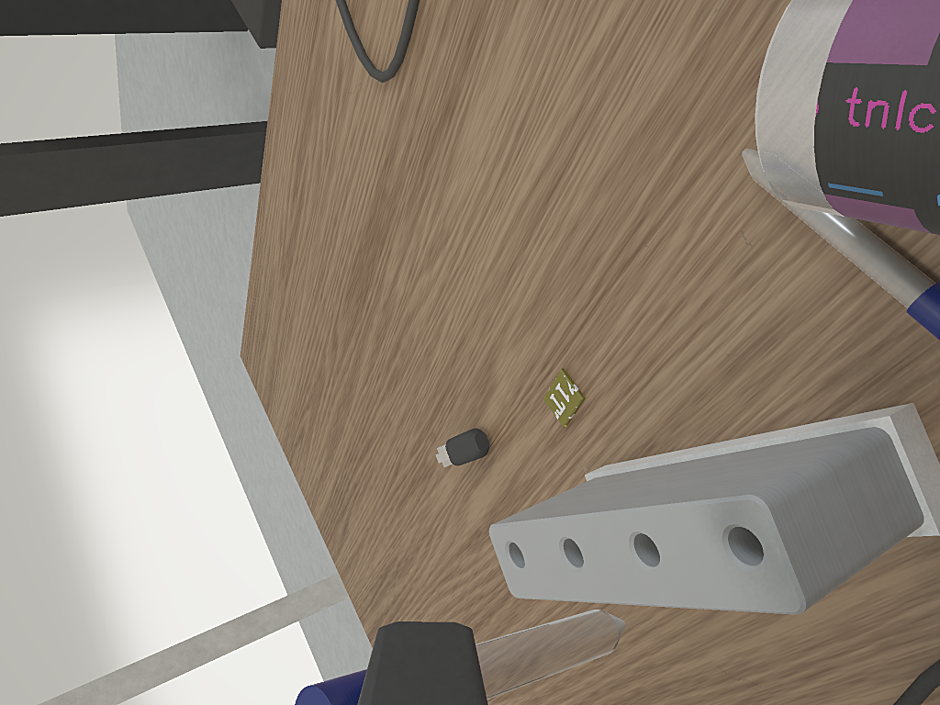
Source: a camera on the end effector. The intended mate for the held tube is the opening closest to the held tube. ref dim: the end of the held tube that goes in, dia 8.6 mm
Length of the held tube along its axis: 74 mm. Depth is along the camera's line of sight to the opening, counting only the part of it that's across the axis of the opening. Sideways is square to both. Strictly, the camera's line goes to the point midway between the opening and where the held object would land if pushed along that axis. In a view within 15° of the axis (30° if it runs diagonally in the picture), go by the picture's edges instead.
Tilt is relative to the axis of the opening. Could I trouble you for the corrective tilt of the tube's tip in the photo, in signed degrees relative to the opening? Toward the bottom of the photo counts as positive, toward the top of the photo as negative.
-6.9°

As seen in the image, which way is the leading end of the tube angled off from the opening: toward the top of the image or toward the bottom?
bottom

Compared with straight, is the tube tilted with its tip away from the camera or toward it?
It's tilted with its tip away from the camera.

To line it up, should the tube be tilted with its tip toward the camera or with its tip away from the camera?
Tilt it 22.5° with its tip toward the camera.

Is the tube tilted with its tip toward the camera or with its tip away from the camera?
It's tilted 22.5° with its tip away from the camera.
